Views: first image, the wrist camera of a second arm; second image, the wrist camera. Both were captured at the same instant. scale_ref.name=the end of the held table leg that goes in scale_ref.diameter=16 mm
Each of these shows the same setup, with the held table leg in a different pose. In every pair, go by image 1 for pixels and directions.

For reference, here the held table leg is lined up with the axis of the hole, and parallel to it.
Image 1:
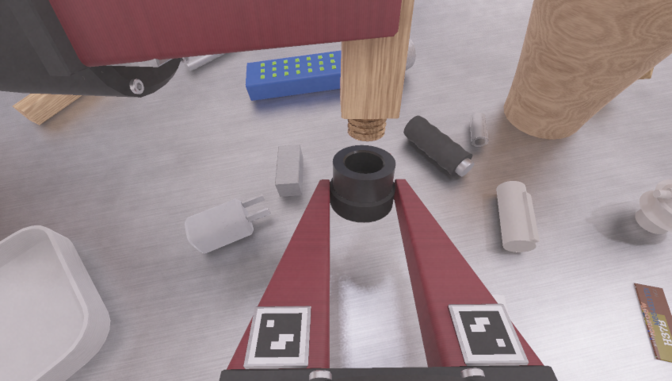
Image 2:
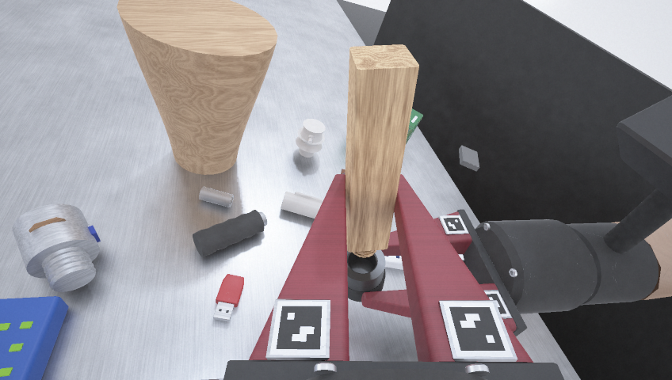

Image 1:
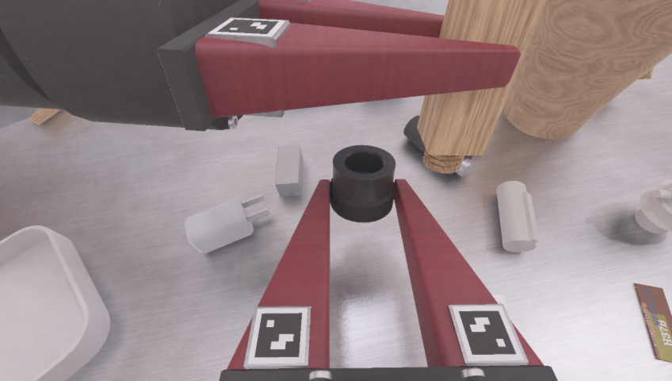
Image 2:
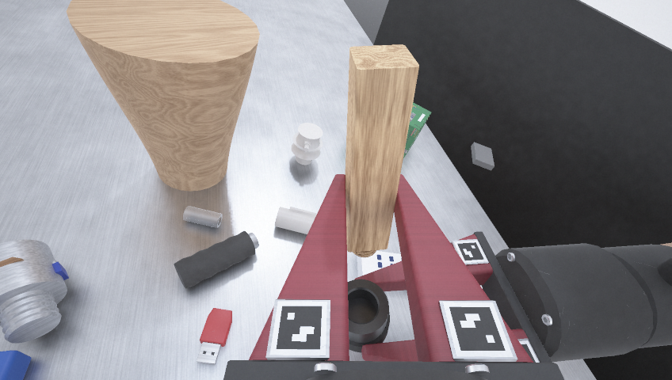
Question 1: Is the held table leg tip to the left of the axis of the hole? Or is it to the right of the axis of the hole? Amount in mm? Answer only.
Right, 33 mm
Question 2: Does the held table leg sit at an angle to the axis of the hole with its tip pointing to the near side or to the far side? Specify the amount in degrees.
Far side, 2°
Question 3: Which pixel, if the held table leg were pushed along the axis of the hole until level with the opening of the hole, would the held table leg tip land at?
(439, 168)
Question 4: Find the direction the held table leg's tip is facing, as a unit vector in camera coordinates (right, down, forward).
[-0.02, 0.74, 0.67]

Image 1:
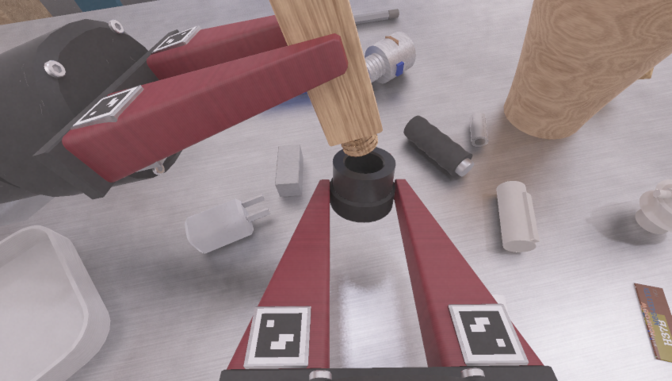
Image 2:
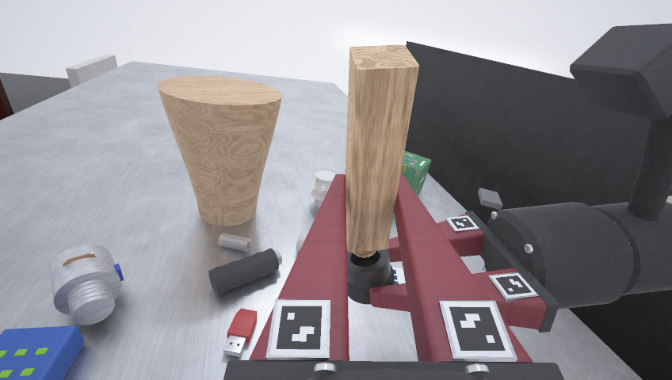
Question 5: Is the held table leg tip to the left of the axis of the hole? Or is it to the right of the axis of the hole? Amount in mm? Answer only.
Left, 2 mm
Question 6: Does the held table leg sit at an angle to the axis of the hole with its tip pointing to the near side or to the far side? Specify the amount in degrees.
Far side, 10°
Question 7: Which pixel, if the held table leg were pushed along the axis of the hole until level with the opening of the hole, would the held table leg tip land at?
(359, 160)
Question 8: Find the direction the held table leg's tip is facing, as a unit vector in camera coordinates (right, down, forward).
[0.31, 0.65, 0.70]

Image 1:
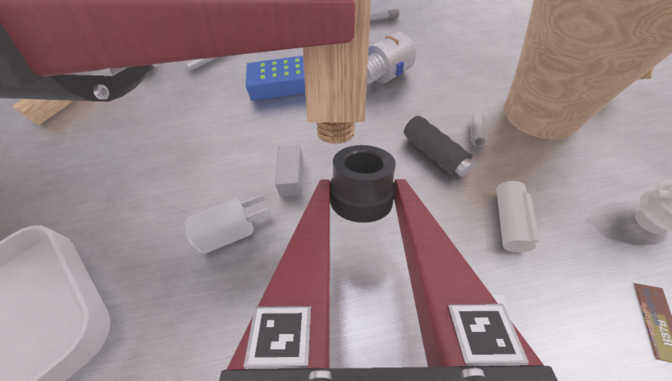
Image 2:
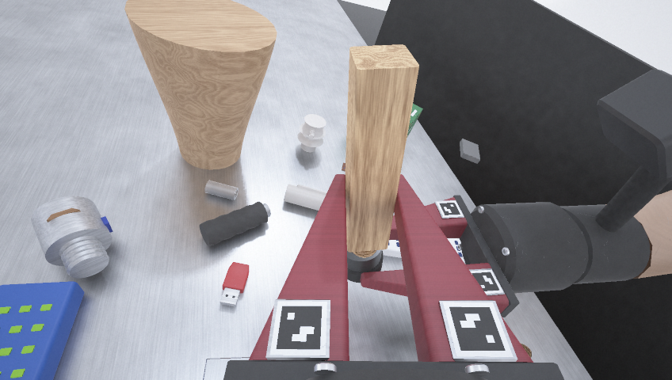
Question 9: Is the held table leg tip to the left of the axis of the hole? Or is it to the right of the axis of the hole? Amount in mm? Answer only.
Left, 13 mm
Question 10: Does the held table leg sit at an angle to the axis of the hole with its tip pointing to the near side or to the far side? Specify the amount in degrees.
Far side, 2°
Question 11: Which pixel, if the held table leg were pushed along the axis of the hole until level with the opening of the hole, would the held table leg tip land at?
(335, 161)
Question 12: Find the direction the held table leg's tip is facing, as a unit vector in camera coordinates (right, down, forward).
[0.01, 0.76, 0.65]
